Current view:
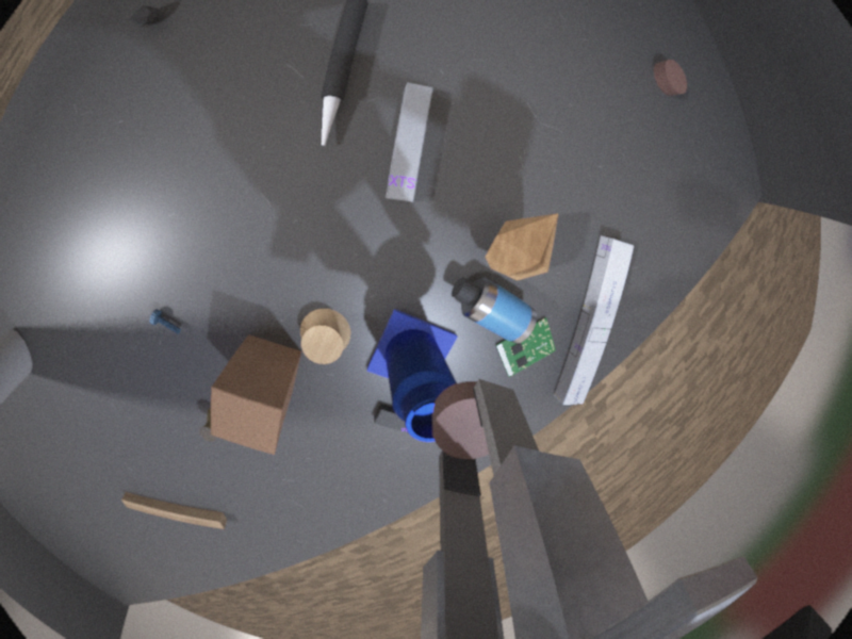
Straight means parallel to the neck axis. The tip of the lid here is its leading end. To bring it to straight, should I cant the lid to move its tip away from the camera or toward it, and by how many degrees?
Tip toward the camera, 7°
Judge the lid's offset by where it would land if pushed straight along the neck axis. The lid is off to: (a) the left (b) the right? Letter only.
b
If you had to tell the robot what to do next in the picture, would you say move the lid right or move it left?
I'd say move it left.
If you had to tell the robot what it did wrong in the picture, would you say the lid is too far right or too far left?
I'd say it's too far right.
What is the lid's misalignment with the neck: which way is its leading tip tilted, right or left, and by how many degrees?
Right, 10 degrees
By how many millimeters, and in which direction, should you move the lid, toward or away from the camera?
4.6 mm away from the camera
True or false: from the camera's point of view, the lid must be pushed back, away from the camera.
True
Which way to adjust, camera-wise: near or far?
Far.
